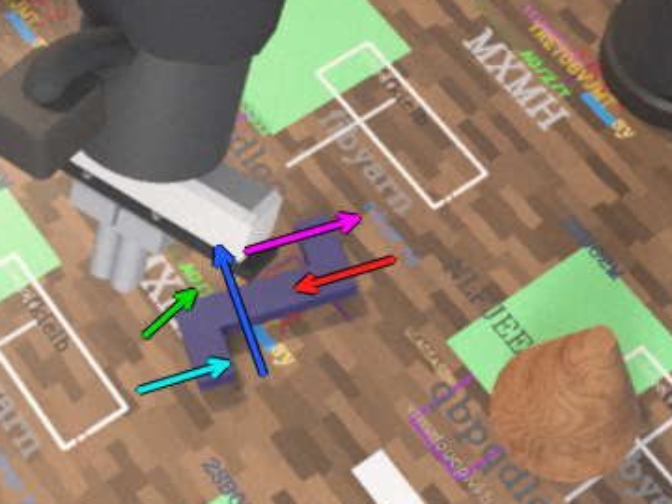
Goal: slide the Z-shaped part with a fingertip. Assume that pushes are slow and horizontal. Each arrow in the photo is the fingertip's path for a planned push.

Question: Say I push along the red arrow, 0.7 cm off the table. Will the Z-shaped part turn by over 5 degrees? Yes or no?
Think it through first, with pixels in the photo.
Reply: The push goes from [392, 259] to [298, 287].
In the photo, it goes mostly left.
The center of mass is at [265, 300].
The push's line passes through the center of mass.
Pushing left, through the center of mass, slides it with almost no turn.
Answer: No
